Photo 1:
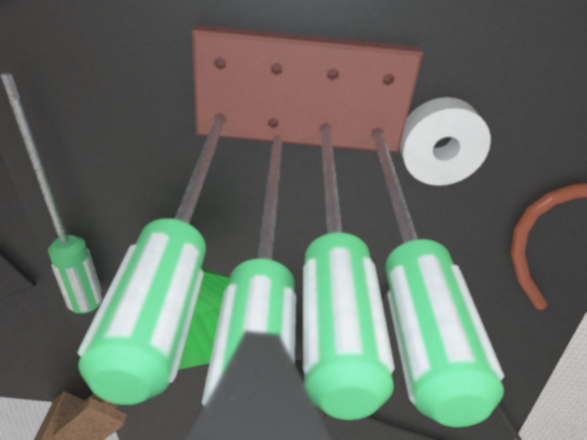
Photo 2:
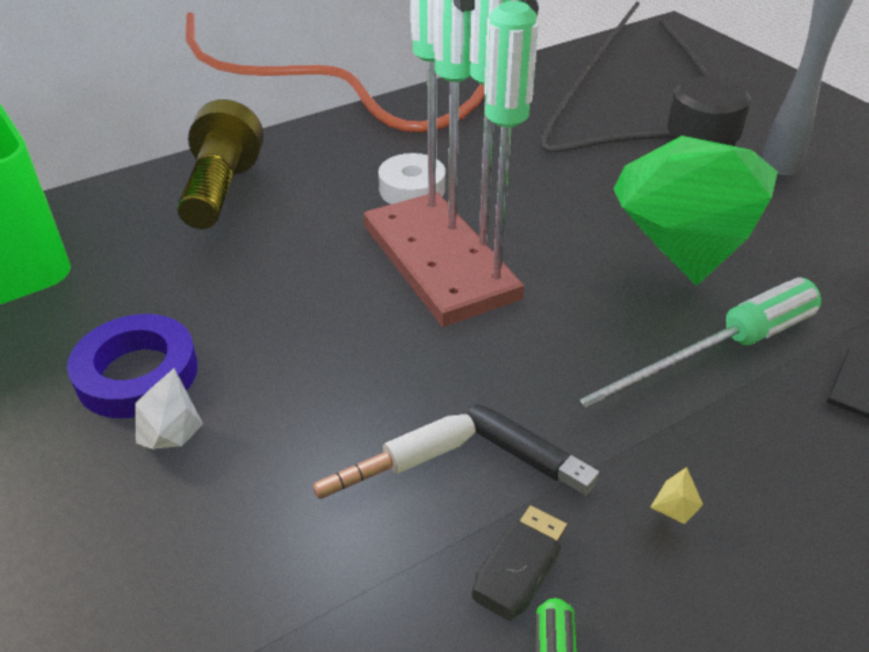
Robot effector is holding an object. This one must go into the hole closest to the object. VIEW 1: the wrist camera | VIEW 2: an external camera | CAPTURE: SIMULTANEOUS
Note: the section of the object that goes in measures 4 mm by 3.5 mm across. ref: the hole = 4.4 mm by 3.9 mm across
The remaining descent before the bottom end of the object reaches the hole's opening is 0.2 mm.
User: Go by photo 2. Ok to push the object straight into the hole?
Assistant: No. Turn the object 6.1° counterclockwise, as seen from its rear end. Shift the object 4.3 mm left and 5.4 mm towards the camera. Then guide it straight in.
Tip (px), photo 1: (277, 139)
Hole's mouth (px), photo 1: (273, 124)
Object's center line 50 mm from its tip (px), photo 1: (270, 206)
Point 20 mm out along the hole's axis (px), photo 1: (270, 146)
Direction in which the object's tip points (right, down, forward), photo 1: [0.02, -0.58, 0.81]
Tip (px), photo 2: (483, 243)
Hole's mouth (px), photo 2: (473, 250)
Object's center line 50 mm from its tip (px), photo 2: (487, 151)
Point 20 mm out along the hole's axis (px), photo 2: (475, 215)
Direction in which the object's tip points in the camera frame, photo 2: [0.00, 0.74, 0.67]
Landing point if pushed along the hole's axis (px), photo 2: (483, 243)
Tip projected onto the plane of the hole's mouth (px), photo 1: (277, 138)

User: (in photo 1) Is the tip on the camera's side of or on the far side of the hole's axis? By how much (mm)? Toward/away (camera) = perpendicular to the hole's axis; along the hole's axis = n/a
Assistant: Far side, 6.3 mm

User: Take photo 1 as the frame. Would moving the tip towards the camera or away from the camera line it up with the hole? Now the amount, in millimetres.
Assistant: Towards, 6.3 mm
